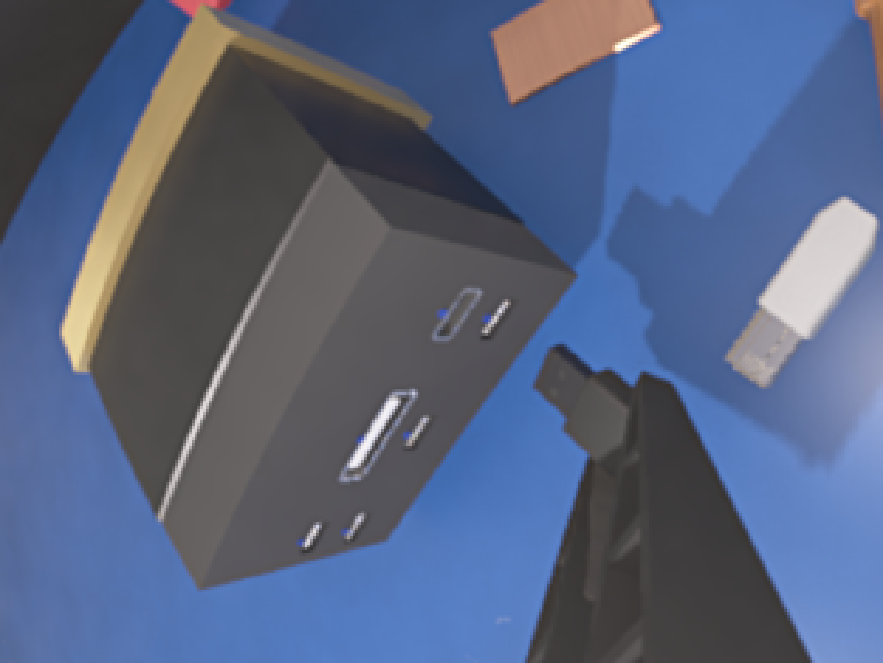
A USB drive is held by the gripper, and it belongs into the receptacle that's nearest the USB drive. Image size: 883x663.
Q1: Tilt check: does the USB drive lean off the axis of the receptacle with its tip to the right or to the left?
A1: left
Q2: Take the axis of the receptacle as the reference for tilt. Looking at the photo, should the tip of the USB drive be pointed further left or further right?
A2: It should be pointed further right.
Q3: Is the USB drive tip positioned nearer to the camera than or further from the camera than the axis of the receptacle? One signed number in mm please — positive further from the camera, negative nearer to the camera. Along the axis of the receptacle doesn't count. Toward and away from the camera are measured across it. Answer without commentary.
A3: -1.7
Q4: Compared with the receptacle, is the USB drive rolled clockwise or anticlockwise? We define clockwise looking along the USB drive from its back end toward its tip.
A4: anticlockwise
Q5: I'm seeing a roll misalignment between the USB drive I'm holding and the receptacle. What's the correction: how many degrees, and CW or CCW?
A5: 20° CW
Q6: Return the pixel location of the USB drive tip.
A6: (546, 364)
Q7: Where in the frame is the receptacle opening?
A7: (499, 319)
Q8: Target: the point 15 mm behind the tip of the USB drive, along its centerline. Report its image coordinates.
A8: (594, 407)
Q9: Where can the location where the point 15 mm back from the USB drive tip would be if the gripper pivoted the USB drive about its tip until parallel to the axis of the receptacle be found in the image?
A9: (591, 410)
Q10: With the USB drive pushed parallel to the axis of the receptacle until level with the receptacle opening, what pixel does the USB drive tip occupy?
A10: (498, 315)
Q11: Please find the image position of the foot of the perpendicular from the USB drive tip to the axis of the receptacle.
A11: (546, 368)
